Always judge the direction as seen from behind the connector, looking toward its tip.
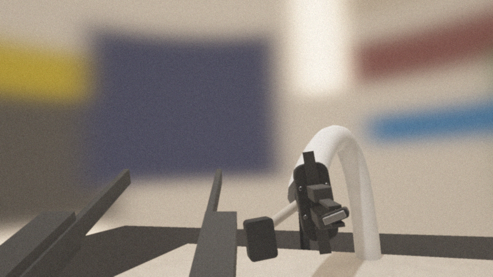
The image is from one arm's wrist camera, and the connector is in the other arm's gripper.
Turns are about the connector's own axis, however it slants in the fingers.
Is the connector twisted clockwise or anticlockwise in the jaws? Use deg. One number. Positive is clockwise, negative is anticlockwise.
+16
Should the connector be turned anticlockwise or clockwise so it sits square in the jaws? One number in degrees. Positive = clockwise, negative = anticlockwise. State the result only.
-16
